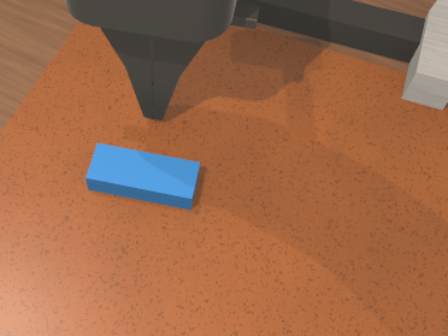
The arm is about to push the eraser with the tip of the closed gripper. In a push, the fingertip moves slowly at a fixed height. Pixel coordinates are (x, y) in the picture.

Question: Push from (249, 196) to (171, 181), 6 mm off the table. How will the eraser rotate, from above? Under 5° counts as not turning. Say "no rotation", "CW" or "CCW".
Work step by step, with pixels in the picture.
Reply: In the picture, it goes mostly left.
The center of mass is at (143, 176).
The push's line passes through the center of mass.
Pushing left, through the center of mass, slides it with almost no turn.
Answer: no rotation
